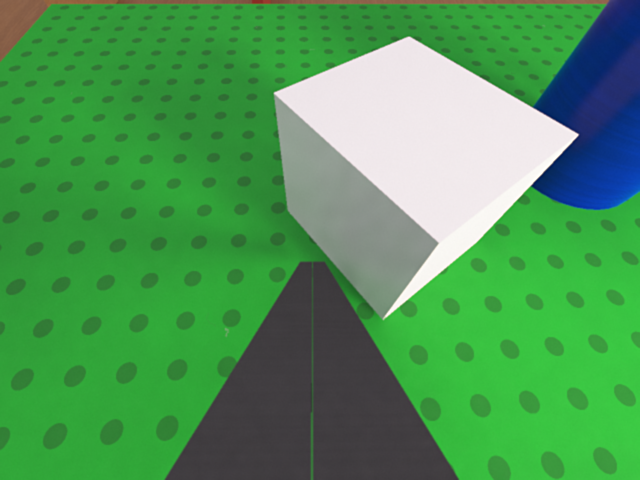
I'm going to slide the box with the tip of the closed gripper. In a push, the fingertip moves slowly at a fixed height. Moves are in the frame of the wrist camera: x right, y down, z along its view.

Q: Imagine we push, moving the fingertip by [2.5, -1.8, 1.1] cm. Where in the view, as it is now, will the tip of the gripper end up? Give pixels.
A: [360, 231]

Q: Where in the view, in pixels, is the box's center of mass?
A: [395, 182]

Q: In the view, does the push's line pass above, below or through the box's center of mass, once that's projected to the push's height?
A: Through it

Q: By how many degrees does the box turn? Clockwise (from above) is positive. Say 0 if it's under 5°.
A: 0
